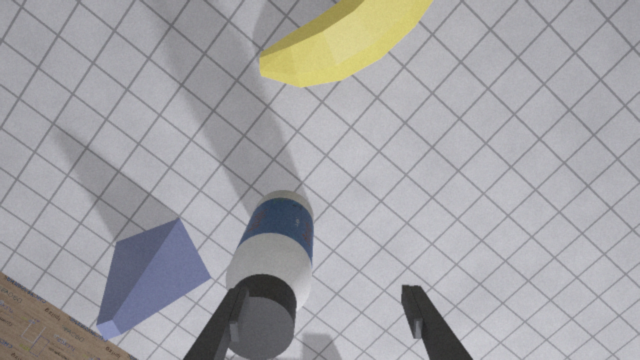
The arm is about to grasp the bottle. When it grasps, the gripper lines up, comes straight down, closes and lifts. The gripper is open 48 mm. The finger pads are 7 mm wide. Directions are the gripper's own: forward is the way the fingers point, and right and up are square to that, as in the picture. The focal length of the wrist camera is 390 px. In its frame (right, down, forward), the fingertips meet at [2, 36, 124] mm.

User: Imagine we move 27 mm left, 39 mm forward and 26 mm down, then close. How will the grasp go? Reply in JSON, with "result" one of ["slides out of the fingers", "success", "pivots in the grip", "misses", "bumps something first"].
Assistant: {"result": "success"}
